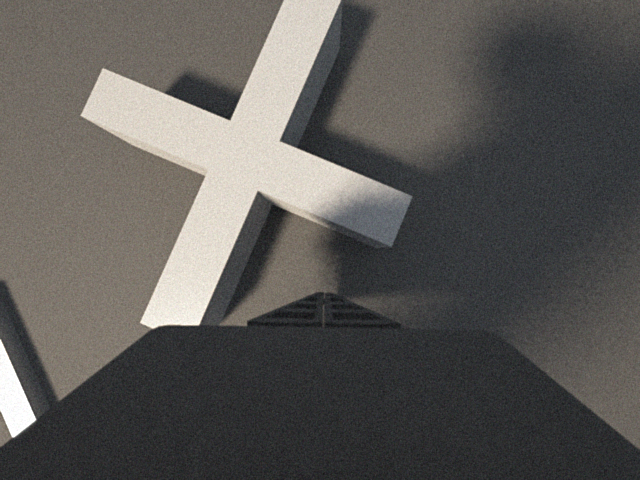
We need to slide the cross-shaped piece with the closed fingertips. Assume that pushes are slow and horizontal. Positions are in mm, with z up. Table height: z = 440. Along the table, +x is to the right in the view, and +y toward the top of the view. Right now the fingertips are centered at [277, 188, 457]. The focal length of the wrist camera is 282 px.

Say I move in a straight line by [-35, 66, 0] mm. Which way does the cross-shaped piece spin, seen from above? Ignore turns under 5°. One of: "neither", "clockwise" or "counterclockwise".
neither
